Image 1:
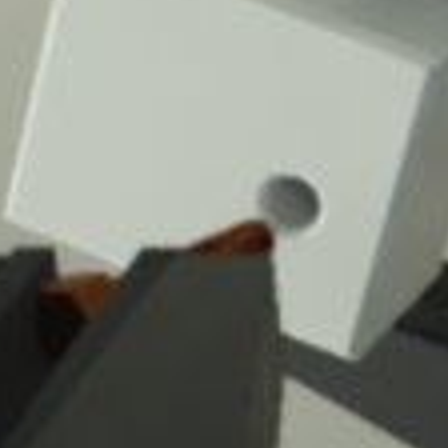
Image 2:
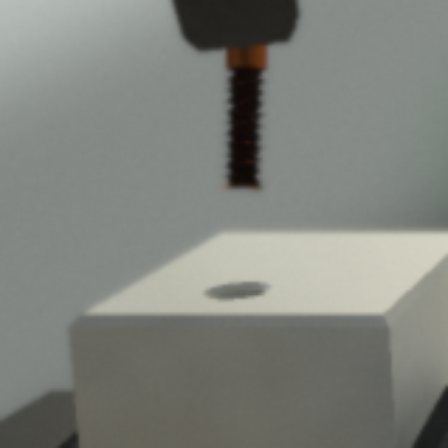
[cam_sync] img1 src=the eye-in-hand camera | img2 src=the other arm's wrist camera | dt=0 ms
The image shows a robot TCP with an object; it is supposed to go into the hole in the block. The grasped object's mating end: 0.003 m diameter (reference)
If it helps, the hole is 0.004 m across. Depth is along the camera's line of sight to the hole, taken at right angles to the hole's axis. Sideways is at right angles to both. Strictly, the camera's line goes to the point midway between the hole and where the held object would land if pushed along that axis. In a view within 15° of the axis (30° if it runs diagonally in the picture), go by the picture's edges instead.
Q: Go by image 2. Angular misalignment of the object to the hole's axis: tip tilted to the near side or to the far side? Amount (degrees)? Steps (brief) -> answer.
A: If it were straight, the object would be seen about 79° from end-on
It's seen about 89° from end-on
Its back end leans 89 - 79 = 10° to the far side, so its tip points to the near side
=> 10 degrees to the near side
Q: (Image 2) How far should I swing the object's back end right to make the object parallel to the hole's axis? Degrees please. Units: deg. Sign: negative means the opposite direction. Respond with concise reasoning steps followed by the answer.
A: Tip at x=242, y=189
10 mm back along its center line: x=246, y=53
If it were straight, that would be at x=232, y=53
The difference has a component of 14.5 px right
At about 14.71 px/mm, that's 14.5 / 14.71 = 1.0 mm
Its back end leans asin(1.0 / 10) = 6° that way, so its tip points left
=> -6
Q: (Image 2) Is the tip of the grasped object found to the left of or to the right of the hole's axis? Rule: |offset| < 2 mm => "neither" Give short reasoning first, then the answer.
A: Tip at x=242, y=189, hole at x=238, y=290
Gap along the axis ≈ 8.0 mm
Pushed straight in, it lands at x=250, y=294
Its miss has a component of 12.2 px right
Scale that way ≈ 14.4 px/mm
Offset = 12.2 / 14.4 = 0.8 mm
=> neither
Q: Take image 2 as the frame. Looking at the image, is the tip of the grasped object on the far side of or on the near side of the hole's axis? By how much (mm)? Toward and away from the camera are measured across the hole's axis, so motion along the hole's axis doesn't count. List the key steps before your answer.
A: Image 2: tip at x=242, y=189, hole at x=238, y=290
Image 1: tip at x=257, y=239, hole at x=290, y=205
Let g be the gap along the axis, d the offset away from image 2's camera, and s the offset to the right in image 2
s ≈ 0.8 mm
In image 2 it looks 7.4 mm out along the axis: 0.97 g + 0.25 d = 7.4
In image 1 it looks 0.2 mm across the axis (down is positive): -0.6 d - 0.8 s = 0.2
Solving: g = 8.0 mm, d = -1.4 mm
=> 1.4 mm to the near side
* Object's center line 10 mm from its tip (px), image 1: x=154, y=285
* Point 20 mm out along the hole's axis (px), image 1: x=144, y=330
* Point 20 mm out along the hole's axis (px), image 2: x=217, y=25
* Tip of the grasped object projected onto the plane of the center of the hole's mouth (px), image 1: x=310, y=193
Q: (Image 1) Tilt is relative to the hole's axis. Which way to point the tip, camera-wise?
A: Away from the camera.
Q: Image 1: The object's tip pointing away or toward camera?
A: toward
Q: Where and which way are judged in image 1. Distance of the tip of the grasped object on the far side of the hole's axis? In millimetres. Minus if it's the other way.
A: -1.7
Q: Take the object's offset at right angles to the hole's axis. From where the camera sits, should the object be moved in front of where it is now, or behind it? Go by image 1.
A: behind
